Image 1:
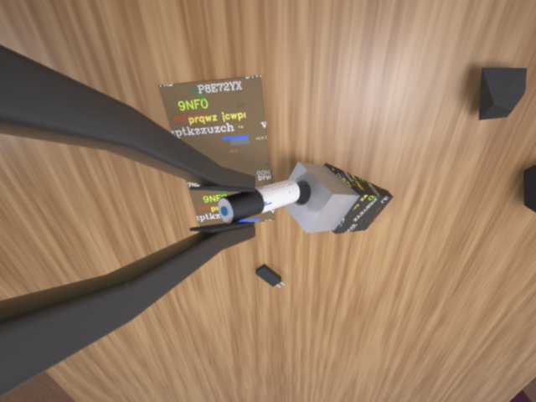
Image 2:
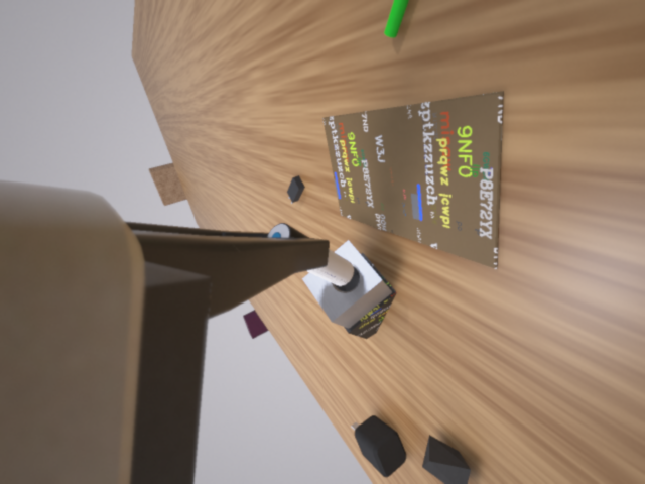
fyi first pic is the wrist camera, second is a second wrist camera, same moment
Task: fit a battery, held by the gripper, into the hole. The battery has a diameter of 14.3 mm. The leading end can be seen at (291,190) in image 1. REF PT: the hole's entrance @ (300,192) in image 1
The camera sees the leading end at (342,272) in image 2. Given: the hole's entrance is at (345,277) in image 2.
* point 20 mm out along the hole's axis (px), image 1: (278,191)
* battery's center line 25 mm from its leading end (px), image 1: (262,199)
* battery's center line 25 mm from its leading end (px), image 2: (314,257)
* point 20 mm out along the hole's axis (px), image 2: (333,267)
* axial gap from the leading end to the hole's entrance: 8.1 mm
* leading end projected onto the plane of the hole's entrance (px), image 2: (347,276)
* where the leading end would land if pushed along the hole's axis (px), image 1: (299,191)
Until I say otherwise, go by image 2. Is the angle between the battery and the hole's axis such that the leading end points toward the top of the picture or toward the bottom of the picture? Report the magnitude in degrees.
down, 3°
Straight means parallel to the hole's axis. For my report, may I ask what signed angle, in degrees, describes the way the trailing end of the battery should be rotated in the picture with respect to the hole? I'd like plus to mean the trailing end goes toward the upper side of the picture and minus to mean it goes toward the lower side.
-3°
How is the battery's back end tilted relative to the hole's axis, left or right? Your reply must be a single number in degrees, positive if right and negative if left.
-14
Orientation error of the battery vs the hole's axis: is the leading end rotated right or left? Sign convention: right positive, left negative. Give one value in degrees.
14
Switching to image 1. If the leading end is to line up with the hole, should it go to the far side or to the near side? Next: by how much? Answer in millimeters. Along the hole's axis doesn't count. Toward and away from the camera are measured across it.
near side, 0.7 mm
